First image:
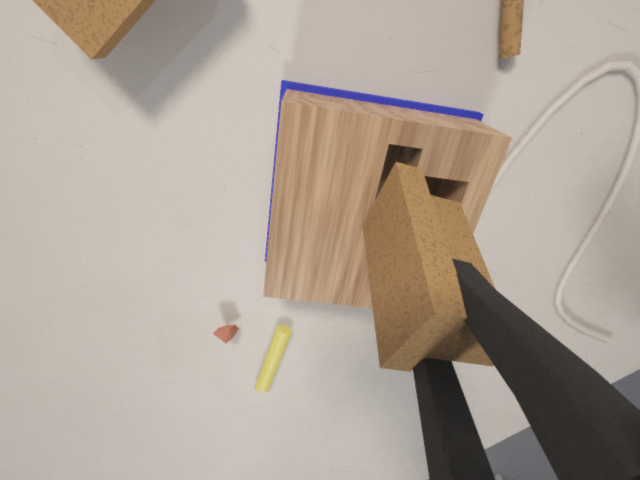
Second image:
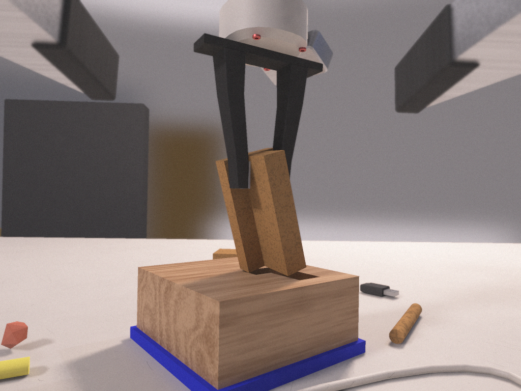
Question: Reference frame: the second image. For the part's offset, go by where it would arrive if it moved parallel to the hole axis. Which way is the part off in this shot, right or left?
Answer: It's off to the left.
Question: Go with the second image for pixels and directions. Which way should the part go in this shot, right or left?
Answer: It should go right.
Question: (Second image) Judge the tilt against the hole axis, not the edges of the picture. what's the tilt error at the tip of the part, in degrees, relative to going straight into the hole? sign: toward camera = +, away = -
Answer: -13°
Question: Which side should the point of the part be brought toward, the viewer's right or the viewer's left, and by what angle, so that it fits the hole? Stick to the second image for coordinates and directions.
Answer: The viewer's left, 12°
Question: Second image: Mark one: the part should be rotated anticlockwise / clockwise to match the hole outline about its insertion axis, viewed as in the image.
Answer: anticlockwise
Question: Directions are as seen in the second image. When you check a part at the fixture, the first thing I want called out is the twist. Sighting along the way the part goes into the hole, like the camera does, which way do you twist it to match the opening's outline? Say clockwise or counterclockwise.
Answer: counterclockwise
